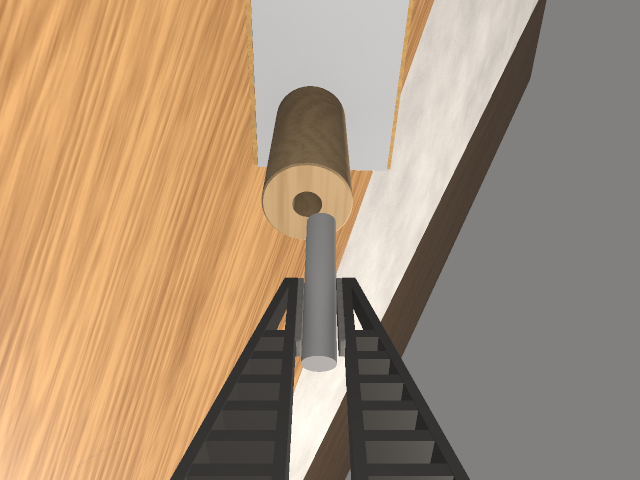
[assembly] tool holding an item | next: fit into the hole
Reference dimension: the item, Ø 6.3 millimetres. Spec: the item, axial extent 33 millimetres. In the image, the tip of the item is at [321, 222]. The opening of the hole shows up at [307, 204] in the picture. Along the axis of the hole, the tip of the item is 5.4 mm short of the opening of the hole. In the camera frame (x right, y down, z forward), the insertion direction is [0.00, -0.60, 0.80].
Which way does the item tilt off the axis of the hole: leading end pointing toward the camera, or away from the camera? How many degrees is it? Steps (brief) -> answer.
If it were straight, the item would be seen about 35° from end-on
It's seen about 48° from end-on
Its rear end leans 48 - 35 = 13° away from the camera, so its leading end points toward the camera
So: 13° toward
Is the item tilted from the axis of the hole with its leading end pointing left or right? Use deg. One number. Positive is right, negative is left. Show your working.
Leading end at [321, 222]
30 mm back along its center line: [319, 349]
If it were straight, that would be at [321, 325]
The difference has a component of 1.1 px left
At about 5.79 px/mm, that's 1.1 / 5.79 = 0.2 mm
Its rear end leans asin(0.2 / 30) = 0° that way
So: 0
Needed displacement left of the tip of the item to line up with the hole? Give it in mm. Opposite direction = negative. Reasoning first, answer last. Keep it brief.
Leading end at [321, 222], hole at [307, 204]
Gap along the axis ≈ 5.4 mm
Pushed straight in, it lands at [321, 208]
Its miss has a component of 14.4 px right
Scale that way ≈ 4.46 px/mm
Offset = 14.4 / 4.46 = 3.2 mm
So: 3.2
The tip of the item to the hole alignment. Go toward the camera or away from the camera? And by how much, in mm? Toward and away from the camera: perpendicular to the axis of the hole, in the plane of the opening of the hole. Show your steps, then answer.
Leading end at [321, 222], hole at [307, 204]
Gap along the axis ≈ 5.4 mm
Pushed straight in, it lands at [321, 208]
Its miss has a component of 4.2 px away from the camera
Scale that way ≈ 3.74 px/mm
Offset = 4.2 / 3.74 = 1.1 mm
So: 1.1 mm toward
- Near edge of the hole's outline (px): [307, 191]
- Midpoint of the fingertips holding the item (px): [319, 285]
